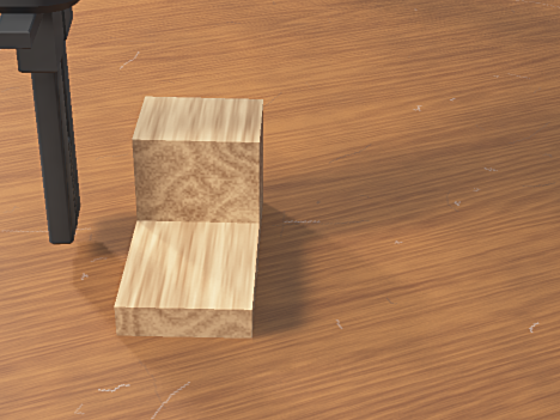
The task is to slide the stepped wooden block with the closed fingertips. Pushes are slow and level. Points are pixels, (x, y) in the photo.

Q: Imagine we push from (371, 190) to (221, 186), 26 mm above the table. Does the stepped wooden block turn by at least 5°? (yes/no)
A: no

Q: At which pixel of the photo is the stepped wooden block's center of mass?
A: (199, 200)
